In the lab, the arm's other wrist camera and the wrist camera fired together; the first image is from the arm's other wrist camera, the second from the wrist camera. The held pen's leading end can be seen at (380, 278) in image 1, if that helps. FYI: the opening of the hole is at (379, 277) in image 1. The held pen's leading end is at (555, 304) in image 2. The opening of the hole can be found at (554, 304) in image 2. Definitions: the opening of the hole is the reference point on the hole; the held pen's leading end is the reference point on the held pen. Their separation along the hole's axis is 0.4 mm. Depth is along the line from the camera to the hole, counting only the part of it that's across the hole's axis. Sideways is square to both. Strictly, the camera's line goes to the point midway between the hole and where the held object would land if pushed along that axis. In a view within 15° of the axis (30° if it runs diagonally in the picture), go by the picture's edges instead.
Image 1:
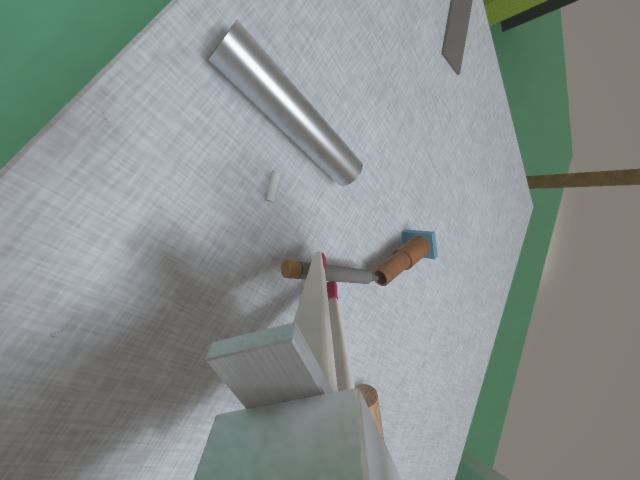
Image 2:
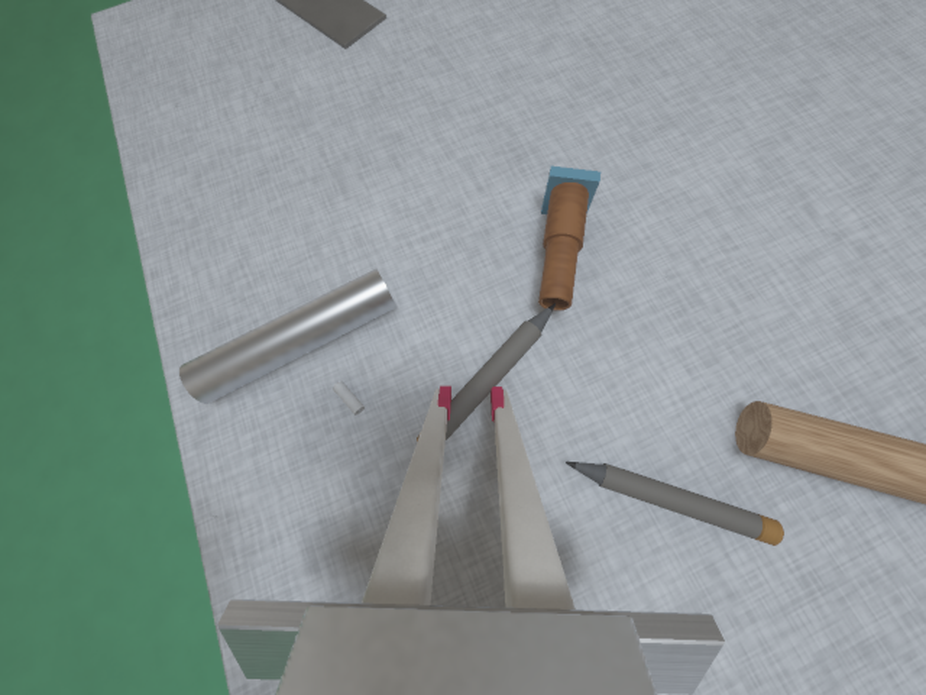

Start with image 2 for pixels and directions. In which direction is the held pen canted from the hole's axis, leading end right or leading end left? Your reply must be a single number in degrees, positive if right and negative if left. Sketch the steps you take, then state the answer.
Leading end at (555, 304)
50 mm back along its center line: (485, 380)
If it were straight, that would be at (541, 406)
The difference has a component of 59.1 px left
At about 2.24 px/mm, that's 59.1 / 2.24 = 26.4 mm
Its rear end leans asin(26.4 / 50) = 32° that way, so its leading end points right
Answer: +32

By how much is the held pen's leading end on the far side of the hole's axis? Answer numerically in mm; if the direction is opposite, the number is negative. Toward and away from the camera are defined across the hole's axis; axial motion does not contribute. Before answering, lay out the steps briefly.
Image 2: leading end at (555, 304), hole at (554, 304)
Image 1: leading end at (380, 278), hole at (379, 277)
Let g be the gap along the axis, d the offset away from image 2's camera, and s the offset to the right in image 2
s ≈ 0.1 mm
In image 2 it looks 0.0 mm out along the axis: 0.91 g + 0.42 d = 0.0
In image 1 it looks 0.6 mm across the axis (down is positive): -0.55 d + 0.83 s = 0.6
Solving: g = 0.4 mm, d = -0.9 mm
Answer: -0.9

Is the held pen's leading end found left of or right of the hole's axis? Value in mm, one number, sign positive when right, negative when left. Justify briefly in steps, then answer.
Leading end at (555, 304), hole at (554, 304)
Gap along the axis ≈ 0.4 mm
Pushed straight in, it lands at (555, 303)
Its miss has a component of 0.3 px right
Scale that way ≈ 2.13 px/mm
Offset = 0.3 / 2.13 = 0.1 mm
Answer: +0.1

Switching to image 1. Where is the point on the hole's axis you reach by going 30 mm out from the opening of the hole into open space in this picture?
(355, 297)

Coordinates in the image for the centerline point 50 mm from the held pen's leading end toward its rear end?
(335, 273)

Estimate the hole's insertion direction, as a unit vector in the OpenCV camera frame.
[0.72, -0.39, 0.57]

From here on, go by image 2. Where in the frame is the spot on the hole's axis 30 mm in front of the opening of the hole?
(547, 363)

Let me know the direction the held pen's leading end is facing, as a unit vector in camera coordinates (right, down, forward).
[0.68, -0.71, 0.17]

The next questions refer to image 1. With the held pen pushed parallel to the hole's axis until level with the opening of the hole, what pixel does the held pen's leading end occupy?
(380, 278)
